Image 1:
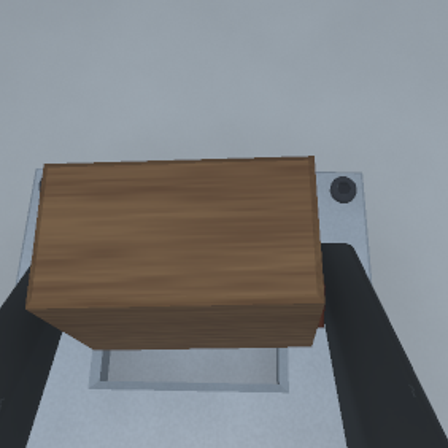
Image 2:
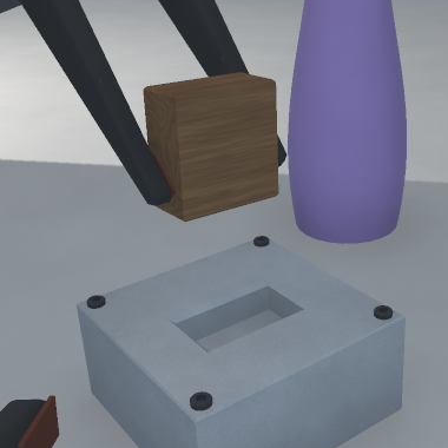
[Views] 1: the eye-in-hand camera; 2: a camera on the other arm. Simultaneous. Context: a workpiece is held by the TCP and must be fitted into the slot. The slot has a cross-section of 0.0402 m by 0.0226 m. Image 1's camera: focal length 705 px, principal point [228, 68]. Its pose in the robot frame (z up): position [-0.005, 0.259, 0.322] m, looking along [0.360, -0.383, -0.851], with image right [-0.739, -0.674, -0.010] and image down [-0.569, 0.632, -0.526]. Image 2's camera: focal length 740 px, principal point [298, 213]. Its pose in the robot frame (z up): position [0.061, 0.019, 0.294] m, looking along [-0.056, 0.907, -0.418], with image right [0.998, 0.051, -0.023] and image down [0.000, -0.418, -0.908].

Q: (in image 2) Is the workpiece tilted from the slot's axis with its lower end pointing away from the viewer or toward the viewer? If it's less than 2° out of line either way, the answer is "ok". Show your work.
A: Lower end at [217, 202]
30 mm back along its center line: [212, 112]
If it were straight, that would be at [210, 113]
The difference has a component of 1.8 px away from the viewer
At about 0.93 px/mm, that's 1.8 / 0.93 = 1.9 mm
Its tail end leans asin(1.9 / 30) = 4° that way, so its lower end points toward the viewer
=> Toward

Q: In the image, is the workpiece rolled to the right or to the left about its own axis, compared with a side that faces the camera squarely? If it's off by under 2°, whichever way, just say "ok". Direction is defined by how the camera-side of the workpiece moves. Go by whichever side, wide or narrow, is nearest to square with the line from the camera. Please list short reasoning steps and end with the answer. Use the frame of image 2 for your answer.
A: Across its lower end, its midline runs from [170, 214] to [259, 190]
Square to the camera, that would run from [163, 204] to [269, 199]
So it's rolled about 33° to the right
=> Right

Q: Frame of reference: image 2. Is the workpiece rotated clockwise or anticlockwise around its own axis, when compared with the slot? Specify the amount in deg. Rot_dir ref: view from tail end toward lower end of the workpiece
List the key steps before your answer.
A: Across its lower end, its midline runs from [170, 214] to [259, 190]
Matched to the slot, that would run from [170, 214] to [260, 190]
So it's rolled about 1° anticlockwise
=> Anticlockwise, 1°

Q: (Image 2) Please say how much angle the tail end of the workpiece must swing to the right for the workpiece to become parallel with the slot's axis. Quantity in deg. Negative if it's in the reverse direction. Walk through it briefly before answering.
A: Lower end at [217, 202]
30 mm back along its center line: [212, 112]
If it were straight, that would be at [210, 113]
The difference has a component of 1.8 px to the right
At about 3.22 px/mm, that's 1.8 / 3.22 = 0.6 mm
Its tail end leans asin(0.6 / 30) = 1° that way, so its lower end points to the left
=> -1

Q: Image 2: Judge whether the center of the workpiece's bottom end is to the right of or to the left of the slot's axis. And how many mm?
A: Left, 5.4 mm

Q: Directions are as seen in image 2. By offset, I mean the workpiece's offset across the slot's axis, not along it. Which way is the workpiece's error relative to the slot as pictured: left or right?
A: Left
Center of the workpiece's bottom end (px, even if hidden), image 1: [203, 291]
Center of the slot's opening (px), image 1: [191, 327]
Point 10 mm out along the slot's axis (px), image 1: [188, 318]
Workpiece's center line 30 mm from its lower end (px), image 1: [183, 246]
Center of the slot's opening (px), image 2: [240, 311]
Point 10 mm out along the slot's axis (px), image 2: [239, 287]
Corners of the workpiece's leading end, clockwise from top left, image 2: [157, 207], [244, 184], [275, 196], [185, 222]
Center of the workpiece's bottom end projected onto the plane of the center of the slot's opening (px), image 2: [225, 313]
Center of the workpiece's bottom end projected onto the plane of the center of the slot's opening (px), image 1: [211, 340]

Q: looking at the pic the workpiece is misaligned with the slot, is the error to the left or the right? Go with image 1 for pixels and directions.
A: to the right

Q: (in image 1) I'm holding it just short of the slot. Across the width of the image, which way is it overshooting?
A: To the right.
